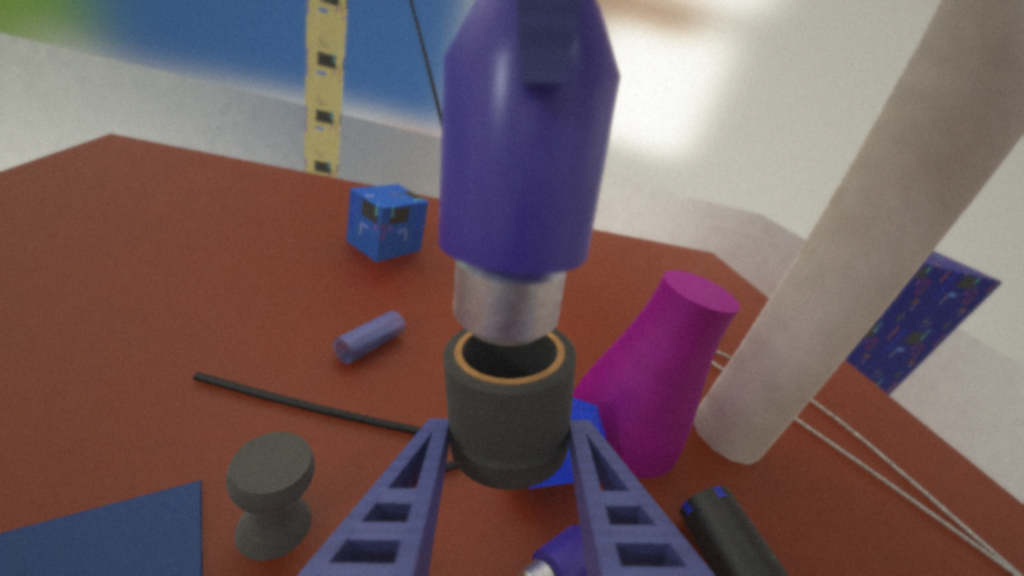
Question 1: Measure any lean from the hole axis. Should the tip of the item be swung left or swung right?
It should be swung right.

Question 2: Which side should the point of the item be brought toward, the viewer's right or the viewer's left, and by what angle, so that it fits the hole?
The viewer's right, 6°

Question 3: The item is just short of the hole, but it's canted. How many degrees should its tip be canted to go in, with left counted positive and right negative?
-6°

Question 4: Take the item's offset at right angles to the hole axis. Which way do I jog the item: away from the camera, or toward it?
away

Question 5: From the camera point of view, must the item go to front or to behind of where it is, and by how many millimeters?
To behind, 4.6 mm

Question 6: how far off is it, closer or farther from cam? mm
closer, 4.6 mm

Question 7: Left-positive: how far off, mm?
0.9 mm
